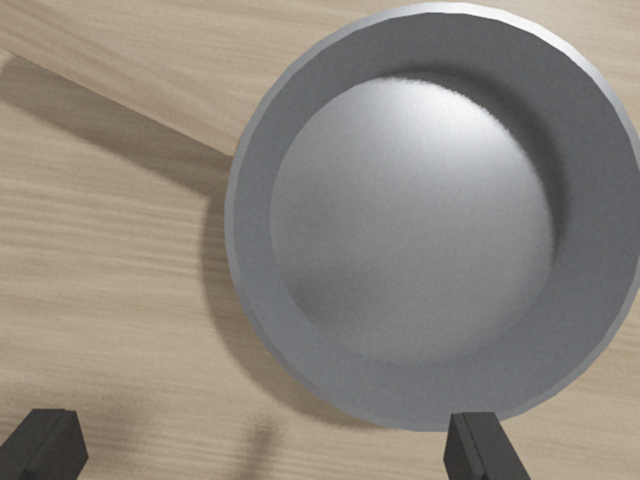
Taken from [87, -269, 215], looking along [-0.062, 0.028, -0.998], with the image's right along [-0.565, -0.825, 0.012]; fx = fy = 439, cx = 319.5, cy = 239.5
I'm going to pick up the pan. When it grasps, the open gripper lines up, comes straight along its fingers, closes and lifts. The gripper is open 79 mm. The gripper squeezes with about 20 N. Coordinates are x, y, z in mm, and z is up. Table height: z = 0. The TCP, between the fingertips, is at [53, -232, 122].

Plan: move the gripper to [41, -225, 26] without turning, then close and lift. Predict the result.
It swings in the fingers, since they grip too far from its center of mass.

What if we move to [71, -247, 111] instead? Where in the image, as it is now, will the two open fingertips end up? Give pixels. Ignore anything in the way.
[115, 314] and [443, 318]

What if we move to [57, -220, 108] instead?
[63, 418] and [378, 420]

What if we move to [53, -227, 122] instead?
[64, 446] and [426, 449]
